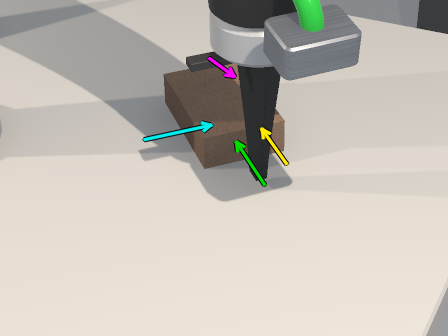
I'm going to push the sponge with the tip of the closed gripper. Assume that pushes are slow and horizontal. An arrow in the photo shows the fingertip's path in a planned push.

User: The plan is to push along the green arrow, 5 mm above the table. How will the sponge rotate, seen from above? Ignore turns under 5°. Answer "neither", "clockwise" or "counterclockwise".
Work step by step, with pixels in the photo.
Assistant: The push goes from (264, 184) to (236, 142).
In the photo, it goes mostly up.
The center of mass is at (222, 111). Projected to the push's height, it's at (222, 120).
The push's line passes through the center of mass.
Pushing up, through the center of mass, slides it with almost no turn.
Answer: neither
